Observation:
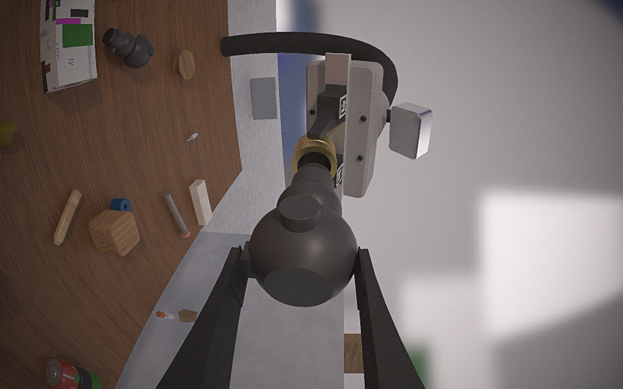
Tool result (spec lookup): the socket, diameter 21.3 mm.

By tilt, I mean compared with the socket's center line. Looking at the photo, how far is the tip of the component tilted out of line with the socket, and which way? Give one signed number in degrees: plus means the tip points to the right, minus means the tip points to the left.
3°

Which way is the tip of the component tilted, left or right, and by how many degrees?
Right, 3 degrees
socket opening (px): (314, 167)
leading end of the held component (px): (313, 178)
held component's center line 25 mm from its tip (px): (310, 203)
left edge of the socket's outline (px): (297, 166)
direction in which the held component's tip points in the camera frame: [0.05, -0.56, 0.82]
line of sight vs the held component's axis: 31 degrees
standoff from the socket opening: 12 mm
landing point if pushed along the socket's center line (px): (314, 167)
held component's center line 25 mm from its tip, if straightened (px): (312, 203)
